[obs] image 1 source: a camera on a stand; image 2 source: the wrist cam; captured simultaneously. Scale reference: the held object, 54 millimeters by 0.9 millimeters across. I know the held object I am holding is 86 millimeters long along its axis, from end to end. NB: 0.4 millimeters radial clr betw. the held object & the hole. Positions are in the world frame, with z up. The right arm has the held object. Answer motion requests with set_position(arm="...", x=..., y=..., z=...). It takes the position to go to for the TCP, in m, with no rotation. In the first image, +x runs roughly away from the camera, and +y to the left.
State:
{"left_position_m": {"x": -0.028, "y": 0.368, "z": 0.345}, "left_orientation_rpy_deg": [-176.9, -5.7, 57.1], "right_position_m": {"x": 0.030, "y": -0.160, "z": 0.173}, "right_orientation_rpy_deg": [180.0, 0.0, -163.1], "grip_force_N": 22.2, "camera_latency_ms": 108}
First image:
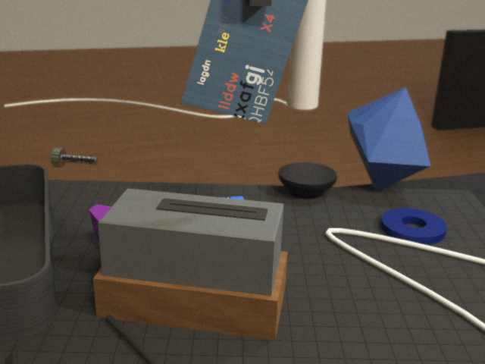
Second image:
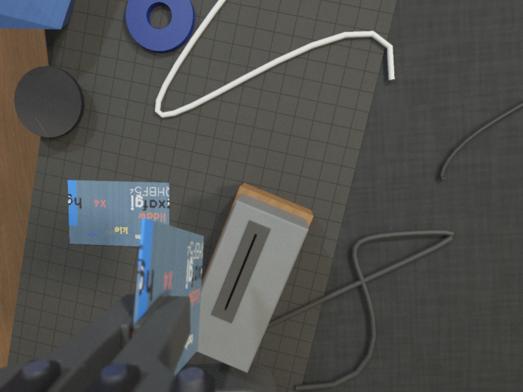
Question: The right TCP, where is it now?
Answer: {"x": 0.030, "y": -0.160, "z": 0.173}
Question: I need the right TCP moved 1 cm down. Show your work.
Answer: Now at {"x": 0.030, "y": -0.160, "z": 0.173}
Move by {"x": 0.000, "y": 0.000, "z": -0.010}
x: 0.030 + 0.000 = 0.030
y: -0.160 + 0.000 = -0.160
z: 0.173 - 0.010 = 0.163
So: set_position(arm="right", x=0.030, y=-0.160, z=0.163)
